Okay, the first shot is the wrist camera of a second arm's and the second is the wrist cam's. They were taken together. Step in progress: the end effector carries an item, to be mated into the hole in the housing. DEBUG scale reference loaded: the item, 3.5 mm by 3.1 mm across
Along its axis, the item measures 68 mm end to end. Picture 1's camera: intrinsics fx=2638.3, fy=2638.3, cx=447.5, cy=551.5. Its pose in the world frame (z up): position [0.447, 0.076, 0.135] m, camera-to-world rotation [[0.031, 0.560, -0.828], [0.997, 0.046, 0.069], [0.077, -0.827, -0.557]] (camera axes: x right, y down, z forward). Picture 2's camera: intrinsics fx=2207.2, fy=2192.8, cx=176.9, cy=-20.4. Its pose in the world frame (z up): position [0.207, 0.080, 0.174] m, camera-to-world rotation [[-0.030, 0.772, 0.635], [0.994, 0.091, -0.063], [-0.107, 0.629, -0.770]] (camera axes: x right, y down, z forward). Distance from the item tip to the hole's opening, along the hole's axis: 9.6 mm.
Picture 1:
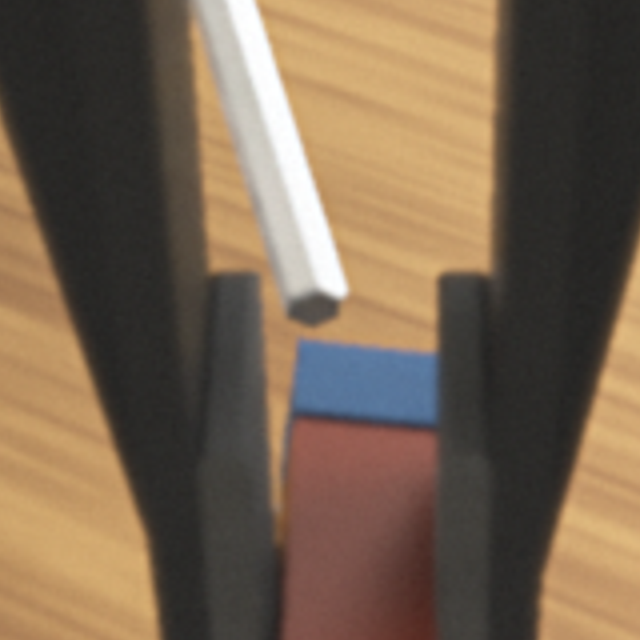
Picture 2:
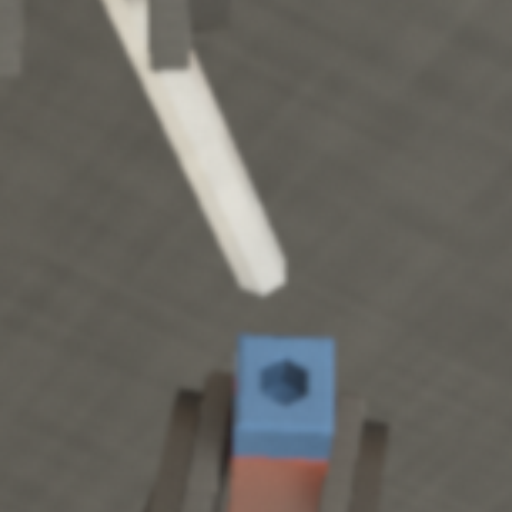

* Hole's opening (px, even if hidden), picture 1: (359,393)
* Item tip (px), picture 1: (317,309)
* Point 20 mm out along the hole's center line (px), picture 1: (365,136)
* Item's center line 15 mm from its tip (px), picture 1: (259,125)
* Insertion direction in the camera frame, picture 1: [0.00, 0.75, -0.66]
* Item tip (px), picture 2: (263,274)
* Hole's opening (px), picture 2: (284,380)
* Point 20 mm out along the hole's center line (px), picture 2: (299,249)
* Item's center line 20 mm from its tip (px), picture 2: (196,128)
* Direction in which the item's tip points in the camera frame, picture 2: [0.24, 0.57, 0.78]
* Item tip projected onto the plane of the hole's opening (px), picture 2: (258,335)
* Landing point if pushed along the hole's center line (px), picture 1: (311,438)
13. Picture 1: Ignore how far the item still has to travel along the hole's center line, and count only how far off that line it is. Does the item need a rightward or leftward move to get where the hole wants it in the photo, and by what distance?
Rightward, 2 mm
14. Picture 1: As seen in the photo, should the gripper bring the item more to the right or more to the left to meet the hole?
It should bring it more to the right.
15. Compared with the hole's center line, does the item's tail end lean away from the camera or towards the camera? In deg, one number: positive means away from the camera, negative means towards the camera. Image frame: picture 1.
-2
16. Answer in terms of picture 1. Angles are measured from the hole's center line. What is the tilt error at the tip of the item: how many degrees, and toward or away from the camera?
2° away from the camera
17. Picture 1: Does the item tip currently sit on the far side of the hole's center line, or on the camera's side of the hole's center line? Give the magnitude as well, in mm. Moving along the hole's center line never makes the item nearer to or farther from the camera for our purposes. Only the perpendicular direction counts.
3 mm to the far side
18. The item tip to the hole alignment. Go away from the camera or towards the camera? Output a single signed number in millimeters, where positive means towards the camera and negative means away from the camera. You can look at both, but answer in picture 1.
+3
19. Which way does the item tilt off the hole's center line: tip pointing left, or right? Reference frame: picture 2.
Right
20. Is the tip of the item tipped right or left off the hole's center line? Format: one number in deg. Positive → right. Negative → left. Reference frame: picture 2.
+14
